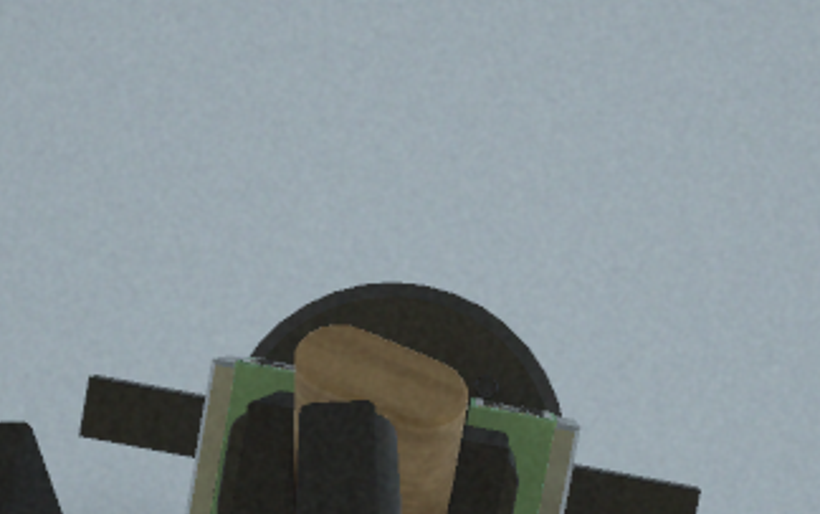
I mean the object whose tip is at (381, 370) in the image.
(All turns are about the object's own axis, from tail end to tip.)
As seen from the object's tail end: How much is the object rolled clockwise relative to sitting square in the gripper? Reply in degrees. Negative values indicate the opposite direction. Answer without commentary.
-16.1

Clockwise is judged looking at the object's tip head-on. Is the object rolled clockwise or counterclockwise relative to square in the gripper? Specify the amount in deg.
16.1 degrees clockwise
